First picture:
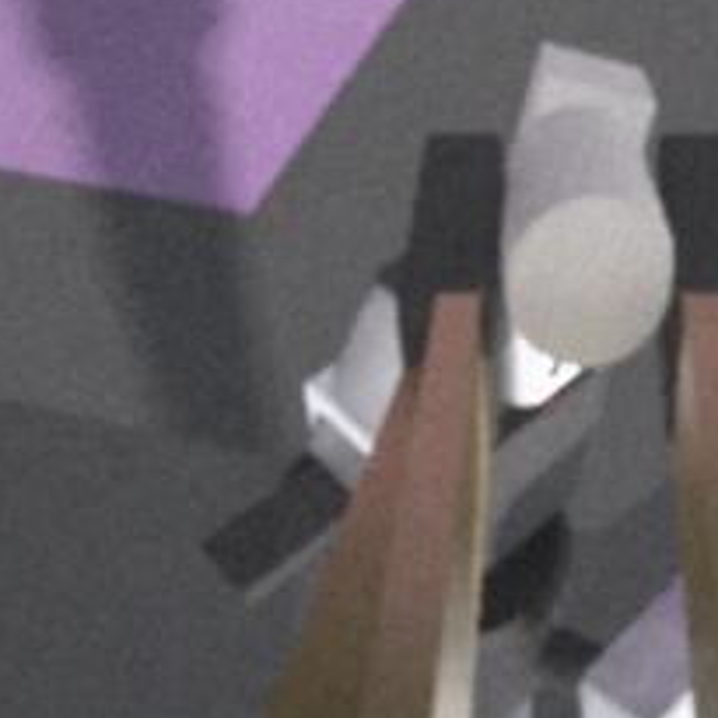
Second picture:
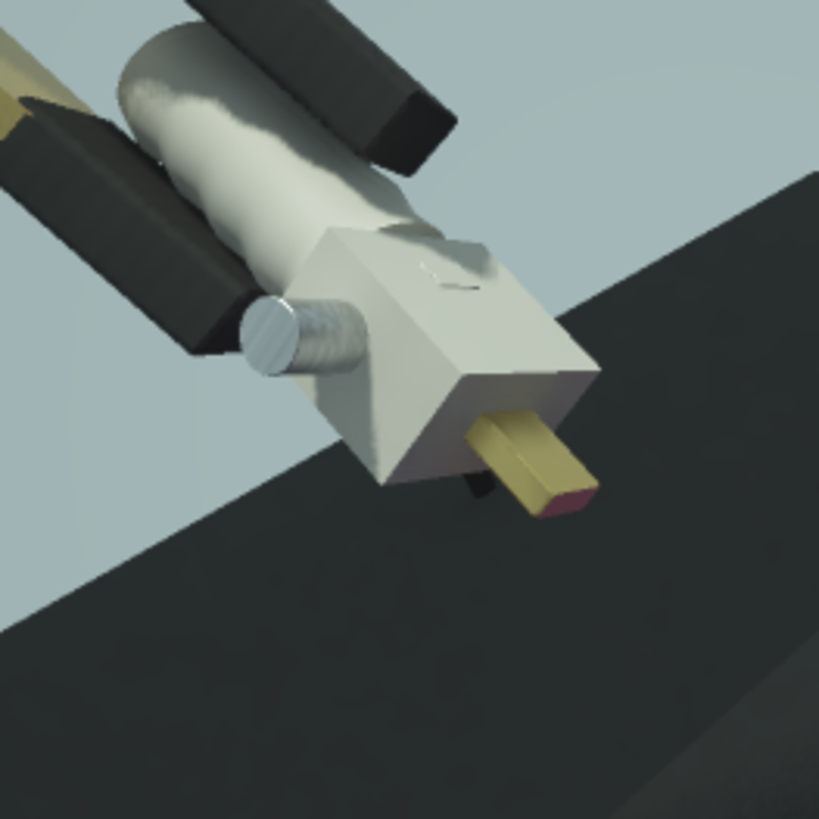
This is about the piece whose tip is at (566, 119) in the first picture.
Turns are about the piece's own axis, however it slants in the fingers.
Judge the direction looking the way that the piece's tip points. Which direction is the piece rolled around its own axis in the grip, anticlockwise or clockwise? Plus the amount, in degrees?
15 degrees clockwise
